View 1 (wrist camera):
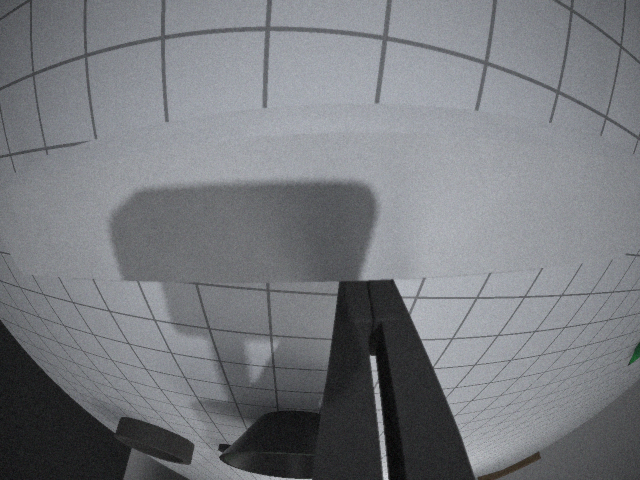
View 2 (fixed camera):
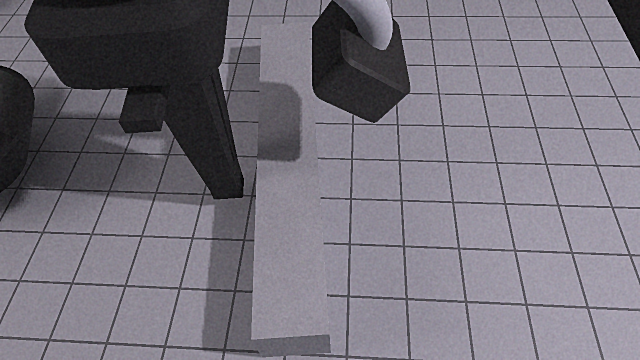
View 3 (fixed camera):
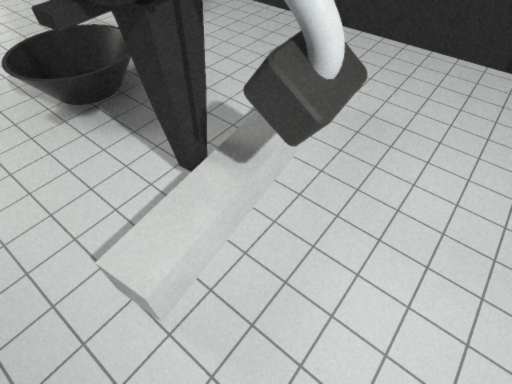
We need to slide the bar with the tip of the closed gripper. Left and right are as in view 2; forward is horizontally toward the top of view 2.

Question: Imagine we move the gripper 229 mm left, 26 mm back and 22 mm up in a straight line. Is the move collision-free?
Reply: No
